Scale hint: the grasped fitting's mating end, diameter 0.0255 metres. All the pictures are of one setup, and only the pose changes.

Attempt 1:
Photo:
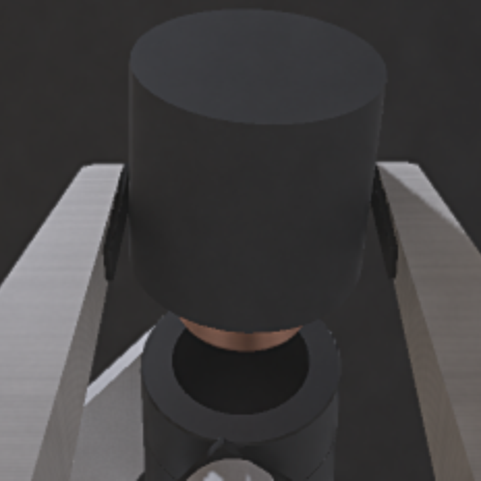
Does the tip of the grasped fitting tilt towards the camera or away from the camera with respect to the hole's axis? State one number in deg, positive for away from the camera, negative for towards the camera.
0
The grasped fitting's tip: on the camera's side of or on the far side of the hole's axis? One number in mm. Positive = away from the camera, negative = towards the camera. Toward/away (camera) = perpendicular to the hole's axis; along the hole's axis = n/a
-2
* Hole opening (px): [240, 356]
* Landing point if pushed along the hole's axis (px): [241, 364]

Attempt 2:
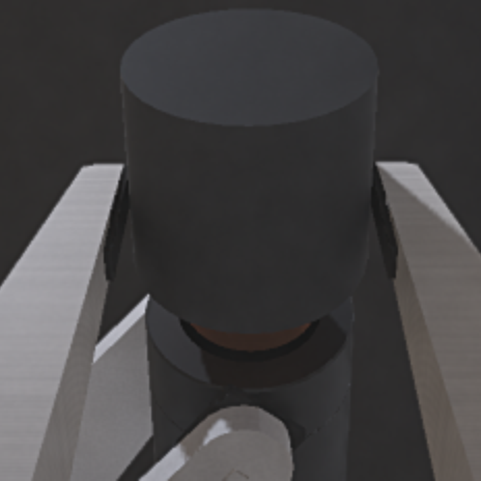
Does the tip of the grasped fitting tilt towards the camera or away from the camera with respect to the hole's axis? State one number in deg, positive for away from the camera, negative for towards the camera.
0
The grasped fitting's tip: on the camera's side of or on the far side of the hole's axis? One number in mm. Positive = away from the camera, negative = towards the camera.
0
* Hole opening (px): [249, 305]
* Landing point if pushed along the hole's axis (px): [250, 306]

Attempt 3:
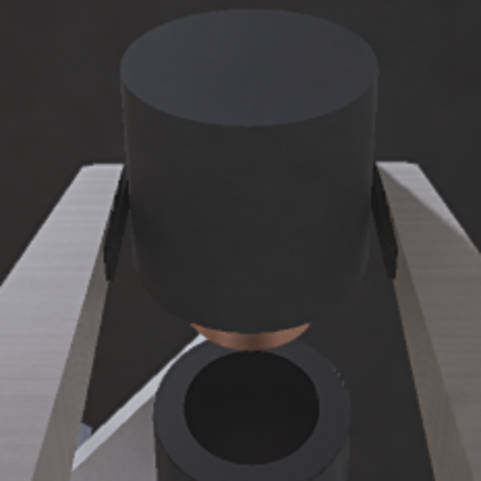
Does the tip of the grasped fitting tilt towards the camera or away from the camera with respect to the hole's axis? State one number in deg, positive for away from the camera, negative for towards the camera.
0
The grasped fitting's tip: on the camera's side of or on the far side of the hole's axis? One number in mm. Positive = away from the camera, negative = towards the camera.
0
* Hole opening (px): [251, 403]
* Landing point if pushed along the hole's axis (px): [251, 403]

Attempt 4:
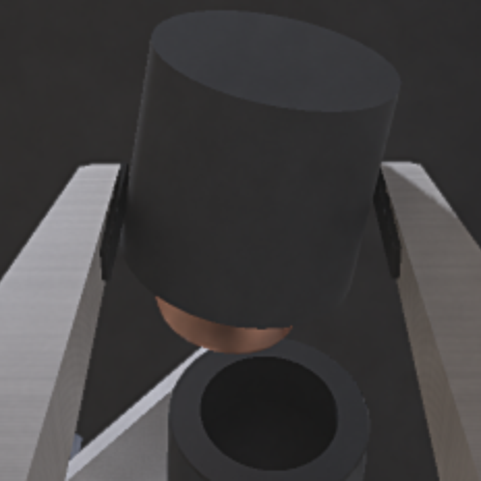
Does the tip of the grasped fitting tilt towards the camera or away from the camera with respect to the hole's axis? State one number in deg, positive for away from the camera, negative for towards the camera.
-4
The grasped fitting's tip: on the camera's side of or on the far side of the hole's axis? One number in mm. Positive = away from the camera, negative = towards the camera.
-1
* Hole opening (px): [269, 409]
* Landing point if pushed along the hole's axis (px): [219, 408]

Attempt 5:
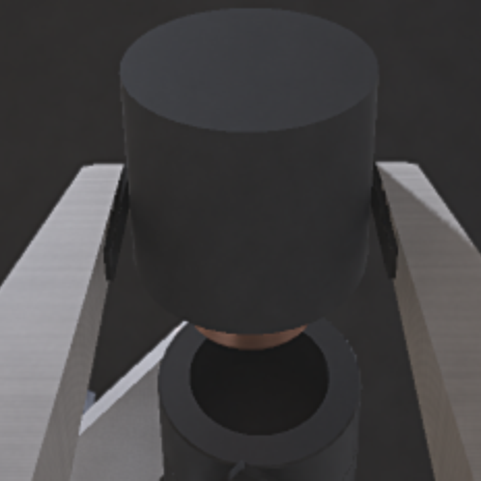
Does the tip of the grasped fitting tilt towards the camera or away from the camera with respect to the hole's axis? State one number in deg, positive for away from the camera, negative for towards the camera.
-1
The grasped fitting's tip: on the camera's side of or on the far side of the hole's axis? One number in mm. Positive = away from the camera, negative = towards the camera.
2
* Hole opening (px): [259, 372]
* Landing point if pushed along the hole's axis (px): [251, 362]

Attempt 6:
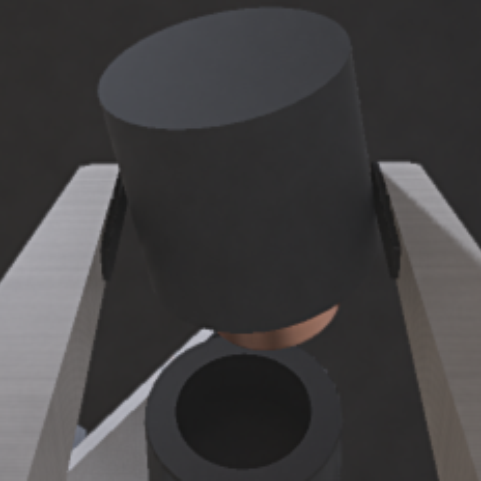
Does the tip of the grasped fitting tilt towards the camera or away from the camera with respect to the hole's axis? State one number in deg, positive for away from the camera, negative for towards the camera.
-1
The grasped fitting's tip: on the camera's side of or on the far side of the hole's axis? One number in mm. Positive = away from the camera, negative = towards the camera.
0
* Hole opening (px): [243, 407]
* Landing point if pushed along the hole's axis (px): [274, 406]

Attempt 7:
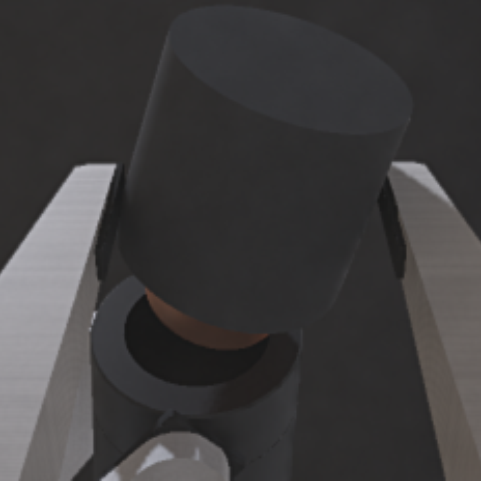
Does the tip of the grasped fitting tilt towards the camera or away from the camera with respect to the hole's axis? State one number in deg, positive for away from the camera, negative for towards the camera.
-1
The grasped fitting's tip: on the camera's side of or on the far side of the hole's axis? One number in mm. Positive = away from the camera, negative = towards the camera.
2
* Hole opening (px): [197, 327]
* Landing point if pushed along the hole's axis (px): [210, 318]

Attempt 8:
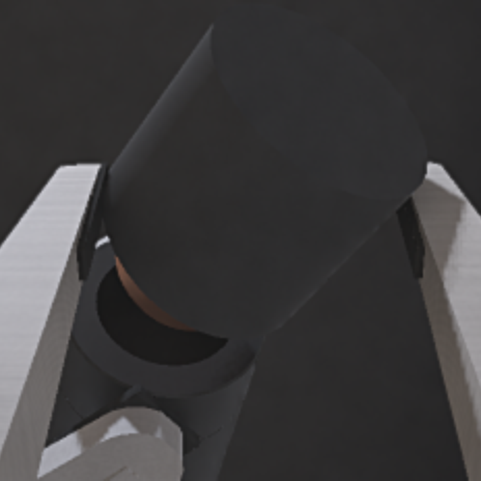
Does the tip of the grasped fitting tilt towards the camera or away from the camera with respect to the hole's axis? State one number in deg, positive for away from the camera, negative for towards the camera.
3
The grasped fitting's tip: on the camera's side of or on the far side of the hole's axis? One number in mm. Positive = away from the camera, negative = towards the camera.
2
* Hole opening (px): [167, 304]
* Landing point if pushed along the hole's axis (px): [167, 295]
